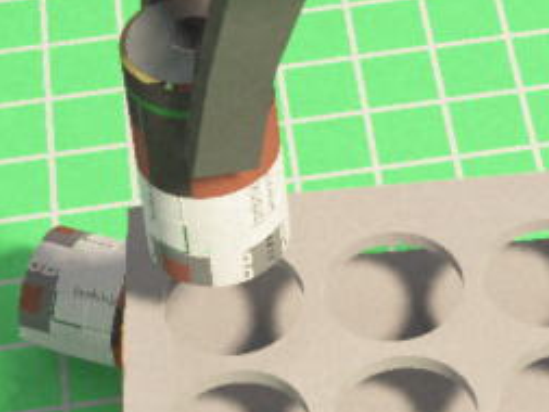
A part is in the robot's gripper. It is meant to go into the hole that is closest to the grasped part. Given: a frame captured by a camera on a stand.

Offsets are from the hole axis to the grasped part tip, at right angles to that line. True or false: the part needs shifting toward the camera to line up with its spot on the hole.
True

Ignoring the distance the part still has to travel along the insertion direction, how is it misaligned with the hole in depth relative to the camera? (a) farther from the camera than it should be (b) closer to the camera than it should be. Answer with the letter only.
a

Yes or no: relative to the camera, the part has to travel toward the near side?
Yes

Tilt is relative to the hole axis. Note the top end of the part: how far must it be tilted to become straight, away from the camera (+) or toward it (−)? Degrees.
-2°

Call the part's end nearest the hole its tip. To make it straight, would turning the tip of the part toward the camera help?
No

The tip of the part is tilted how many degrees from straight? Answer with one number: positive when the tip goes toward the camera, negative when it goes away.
+2°

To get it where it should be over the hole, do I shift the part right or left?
right
